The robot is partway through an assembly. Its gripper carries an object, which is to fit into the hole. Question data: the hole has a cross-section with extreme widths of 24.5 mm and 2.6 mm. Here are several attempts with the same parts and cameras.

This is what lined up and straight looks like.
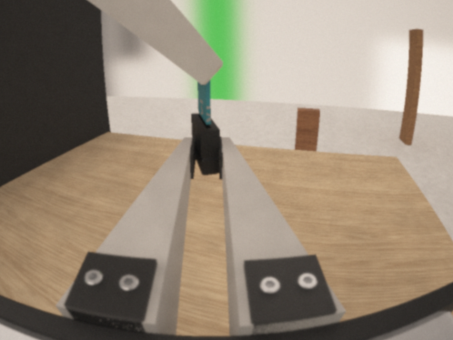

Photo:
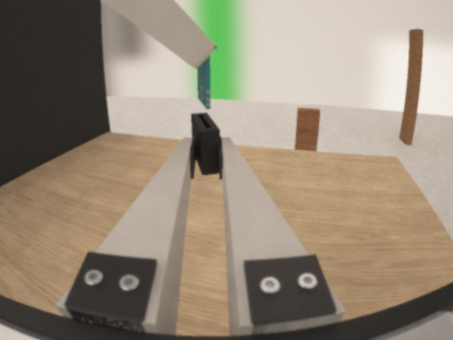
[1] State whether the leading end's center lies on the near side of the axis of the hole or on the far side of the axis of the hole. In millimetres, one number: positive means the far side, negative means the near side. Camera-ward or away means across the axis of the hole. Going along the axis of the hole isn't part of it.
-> -0.2
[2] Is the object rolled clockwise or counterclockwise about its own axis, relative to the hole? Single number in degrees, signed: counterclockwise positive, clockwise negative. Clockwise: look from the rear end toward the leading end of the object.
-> 0
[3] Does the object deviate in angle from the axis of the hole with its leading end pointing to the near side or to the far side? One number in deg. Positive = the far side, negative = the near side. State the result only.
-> 0
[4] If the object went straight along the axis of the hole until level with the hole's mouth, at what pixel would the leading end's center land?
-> (204, 120)

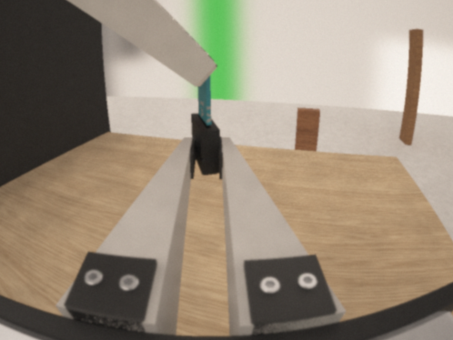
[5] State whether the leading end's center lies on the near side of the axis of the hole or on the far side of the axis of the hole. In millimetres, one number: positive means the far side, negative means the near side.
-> 0.0
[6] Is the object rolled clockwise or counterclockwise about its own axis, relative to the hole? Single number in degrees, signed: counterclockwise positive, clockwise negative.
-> 0
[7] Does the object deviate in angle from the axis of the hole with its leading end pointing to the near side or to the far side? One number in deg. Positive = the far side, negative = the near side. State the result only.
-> -3
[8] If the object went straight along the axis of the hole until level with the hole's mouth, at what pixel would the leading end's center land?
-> (204, 120)

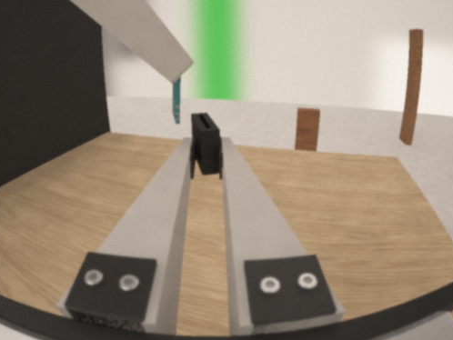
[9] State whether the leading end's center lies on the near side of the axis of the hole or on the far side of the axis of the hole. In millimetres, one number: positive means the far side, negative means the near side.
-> -1.5
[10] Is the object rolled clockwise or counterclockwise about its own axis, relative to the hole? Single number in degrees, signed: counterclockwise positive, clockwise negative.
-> -1
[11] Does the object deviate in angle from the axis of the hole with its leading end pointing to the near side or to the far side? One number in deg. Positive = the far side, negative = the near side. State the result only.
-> -2
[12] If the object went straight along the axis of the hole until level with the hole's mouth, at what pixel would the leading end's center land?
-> (176, 122)

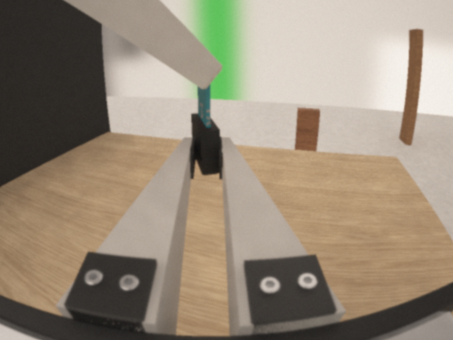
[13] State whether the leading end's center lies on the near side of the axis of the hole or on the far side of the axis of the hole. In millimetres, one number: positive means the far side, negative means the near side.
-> -0.1
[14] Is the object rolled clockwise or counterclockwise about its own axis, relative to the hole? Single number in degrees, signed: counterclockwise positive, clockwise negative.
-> 0
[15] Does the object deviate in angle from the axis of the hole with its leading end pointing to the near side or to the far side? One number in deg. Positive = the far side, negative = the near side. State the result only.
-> 0
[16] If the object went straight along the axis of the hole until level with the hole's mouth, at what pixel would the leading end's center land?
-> (203, 120)
